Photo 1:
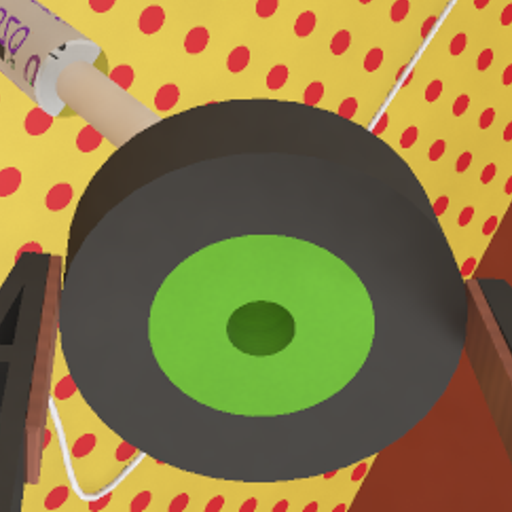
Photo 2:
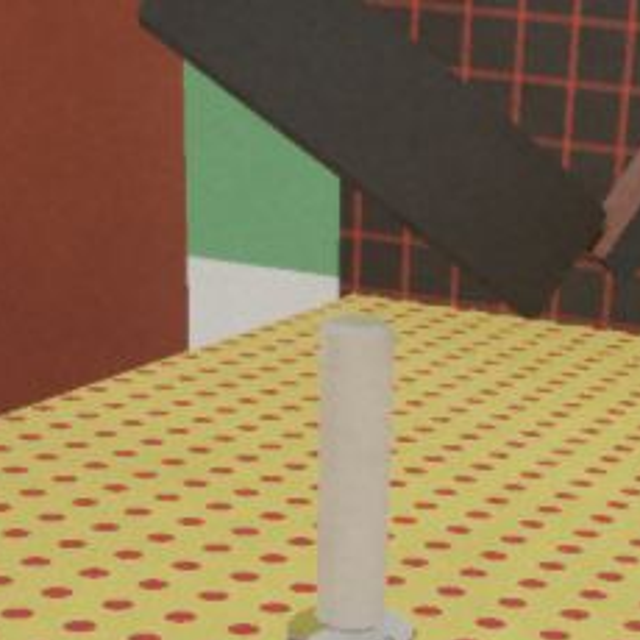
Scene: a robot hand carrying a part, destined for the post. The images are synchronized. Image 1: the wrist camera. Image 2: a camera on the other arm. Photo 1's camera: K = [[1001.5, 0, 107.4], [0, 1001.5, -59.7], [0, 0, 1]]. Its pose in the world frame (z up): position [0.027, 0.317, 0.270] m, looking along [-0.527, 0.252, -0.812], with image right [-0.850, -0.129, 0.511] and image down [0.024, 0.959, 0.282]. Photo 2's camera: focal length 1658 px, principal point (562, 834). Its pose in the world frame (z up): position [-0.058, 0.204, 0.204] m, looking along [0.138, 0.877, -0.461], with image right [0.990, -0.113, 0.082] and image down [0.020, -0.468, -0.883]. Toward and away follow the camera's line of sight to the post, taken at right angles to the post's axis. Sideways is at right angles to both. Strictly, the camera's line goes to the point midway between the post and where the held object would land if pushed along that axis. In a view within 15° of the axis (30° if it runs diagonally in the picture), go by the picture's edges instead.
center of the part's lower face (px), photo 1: (250, 258)
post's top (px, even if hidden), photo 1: (188, 173)
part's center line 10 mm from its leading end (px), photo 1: (258, 310)
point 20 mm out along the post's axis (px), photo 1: (280, 248)
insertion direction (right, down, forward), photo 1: [-0.51, -0.28, 0.81]
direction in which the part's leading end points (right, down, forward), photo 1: [0.04, -0.34, 0.94]
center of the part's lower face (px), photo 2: (341, 178)
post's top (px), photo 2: (358, 321)
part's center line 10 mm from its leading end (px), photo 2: (396, 94)
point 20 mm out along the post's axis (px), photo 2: (363, 113)
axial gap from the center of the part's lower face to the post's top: 13.1 mm
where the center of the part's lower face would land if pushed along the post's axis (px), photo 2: (338, 308)
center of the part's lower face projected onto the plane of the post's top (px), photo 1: (193, 209)
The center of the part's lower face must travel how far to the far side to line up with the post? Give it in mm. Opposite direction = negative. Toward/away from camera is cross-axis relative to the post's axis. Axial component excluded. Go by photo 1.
-5.4
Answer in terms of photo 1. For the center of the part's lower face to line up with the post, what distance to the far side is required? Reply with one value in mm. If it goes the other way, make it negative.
-5.4
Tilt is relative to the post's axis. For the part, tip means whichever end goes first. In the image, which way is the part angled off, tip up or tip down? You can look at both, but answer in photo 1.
Tip up
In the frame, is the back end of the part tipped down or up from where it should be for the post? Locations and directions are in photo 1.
down
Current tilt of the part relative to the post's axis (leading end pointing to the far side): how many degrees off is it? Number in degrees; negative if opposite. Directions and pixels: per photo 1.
23
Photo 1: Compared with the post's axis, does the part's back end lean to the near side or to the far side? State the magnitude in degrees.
23° to the near side
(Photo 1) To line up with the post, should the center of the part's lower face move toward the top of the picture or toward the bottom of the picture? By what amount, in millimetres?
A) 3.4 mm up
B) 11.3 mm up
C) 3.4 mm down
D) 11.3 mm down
A
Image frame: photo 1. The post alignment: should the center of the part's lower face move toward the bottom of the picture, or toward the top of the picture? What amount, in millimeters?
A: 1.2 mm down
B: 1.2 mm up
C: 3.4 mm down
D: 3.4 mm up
D
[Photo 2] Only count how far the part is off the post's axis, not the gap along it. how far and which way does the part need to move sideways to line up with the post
2.0 mm right
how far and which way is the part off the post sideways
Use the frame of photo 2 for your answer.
2.0 mm left
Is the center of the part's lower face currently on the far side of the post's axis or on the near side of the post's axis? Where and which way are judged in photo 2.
far side
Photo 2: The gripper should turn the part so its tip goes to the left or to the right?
So the tip goes to the right.
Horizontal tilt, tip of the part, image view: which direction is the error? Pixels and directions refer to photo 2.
Left
